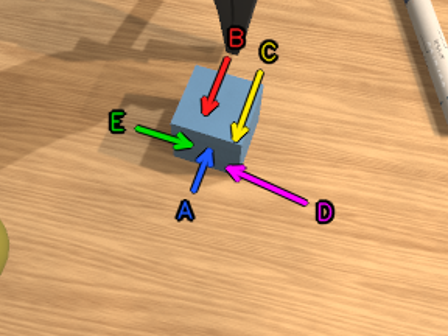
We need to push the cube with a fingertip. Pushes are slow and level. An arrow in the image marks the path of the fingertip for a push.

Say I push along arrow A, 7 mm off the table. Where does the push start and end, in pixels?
From [193, 190] to [209, 151]

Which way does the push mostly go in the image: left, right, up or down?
up

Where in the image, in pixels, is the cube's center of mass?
[217, 121]

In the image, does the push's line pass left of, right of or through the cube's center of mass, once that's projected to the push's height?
Through it

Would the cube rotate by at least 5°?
No.
